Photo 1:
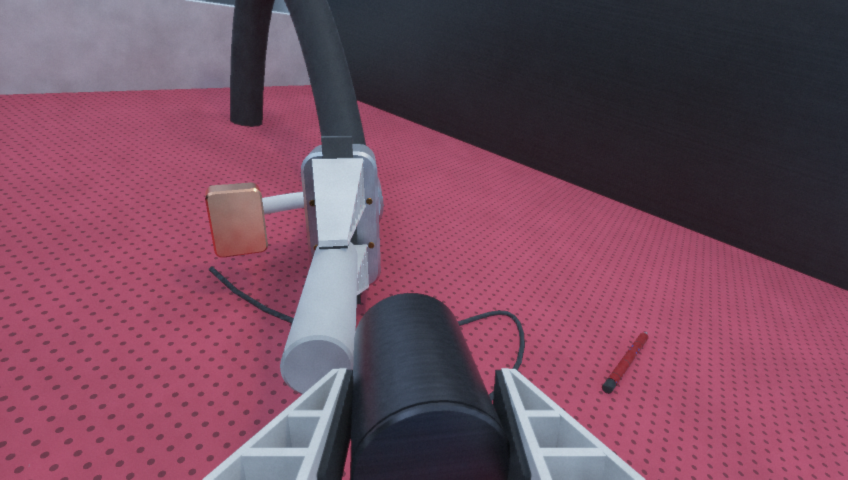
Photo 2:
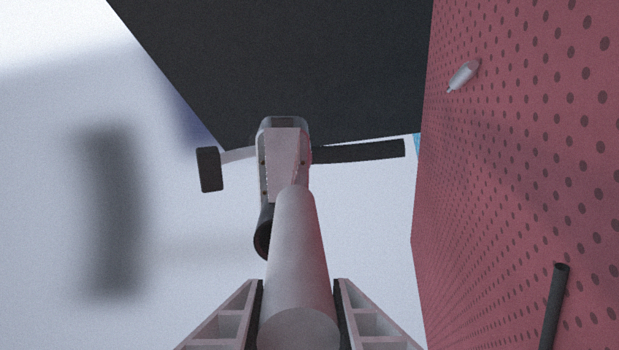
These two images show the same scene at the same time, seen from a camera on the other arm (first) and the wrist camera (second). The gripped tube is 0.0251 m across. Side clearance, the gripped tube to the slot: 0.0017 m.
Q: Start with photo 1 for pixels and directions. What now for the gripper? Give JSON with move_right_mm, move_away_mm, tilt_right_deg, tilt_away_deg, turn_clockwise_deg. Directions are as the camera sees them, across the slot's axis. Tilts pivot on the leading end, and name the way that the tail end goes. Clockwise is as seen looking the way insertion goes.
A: {"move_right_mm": 30.2, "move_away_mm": -12.6, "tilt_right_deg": 0, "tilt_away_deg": -1, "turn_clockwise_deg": 0}
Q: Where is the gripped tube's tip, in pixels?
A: (317, 368)
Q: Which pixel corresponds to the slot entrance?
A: (407, 340)
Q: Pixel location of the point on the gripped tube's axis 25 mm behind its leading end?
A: (323, 330)
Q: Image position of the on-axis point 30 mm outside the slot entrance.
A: (400, 299)
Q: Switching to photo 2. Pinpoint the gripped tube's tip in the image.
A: (295, 202)
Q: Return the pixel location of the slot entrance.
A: (279, 241)
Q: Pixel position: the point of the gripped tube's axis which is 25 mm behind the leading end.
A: (295, 219)
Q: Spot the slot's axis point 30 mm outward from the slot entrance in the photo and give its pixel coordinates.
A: (276, 267)
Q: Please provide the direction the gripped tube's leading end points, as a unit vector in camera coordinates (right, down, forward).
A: [-0.05, -0.29, 0.95]
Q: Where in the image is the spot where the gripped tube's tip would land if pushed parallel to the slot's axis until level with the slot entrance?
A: (295, 199)
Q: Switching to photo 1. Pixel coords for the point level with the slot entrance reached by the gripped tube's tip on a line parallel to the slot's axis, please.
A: (316, 377)
